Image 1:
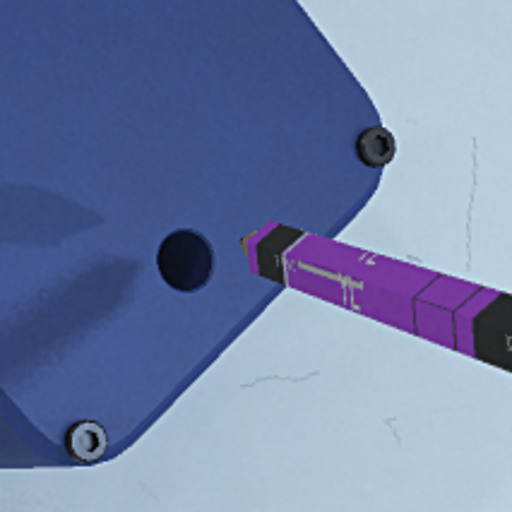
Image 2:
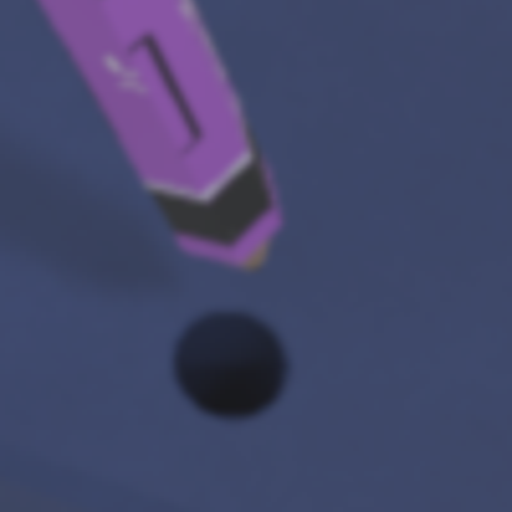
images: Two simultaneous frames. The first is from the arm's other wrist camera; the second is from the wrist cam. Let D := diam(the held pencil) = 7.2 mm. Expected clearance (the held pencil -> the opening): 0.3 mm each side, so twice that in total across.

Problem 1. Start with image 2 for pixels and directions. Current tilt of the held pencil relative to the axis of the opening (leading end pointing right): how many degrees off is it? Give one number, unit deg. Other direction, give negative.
15
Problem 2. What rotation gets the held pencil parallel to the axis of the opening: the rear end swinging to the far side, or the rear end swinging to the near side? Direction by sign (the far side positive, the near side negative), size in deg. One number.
6
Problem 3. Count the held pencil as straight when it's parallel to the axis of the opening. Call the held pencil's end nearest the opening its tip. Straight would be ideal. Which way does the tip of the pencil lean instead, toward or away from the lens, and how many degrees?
Away from the lens, 6°
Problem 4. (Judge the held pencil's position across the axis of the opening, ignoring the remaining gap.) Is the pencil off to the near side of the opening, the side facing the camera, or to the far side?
far
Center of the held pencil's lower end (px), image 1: [242, 240]
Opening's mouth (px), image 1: [186, 260]
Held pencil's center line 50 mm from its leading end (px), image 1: [428, 305]
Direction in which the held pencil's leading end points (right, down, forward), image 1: [-0.23, -0.26, 0.94]
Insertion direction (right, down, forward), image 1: [-0.35, -0.01, 0.94]
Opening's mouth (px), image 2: [230, 362]
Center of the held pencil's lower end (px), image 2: [255, 265]
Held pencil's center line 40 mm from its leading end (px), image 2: [122, 7]
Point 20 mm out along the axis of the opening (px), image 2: [261, 260]
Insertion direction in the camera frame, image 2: [-0.01, 0.48, 0.88]
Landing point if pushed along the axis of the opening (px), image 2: [229, 351]
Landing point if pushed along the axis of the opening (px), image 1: [181, 257]
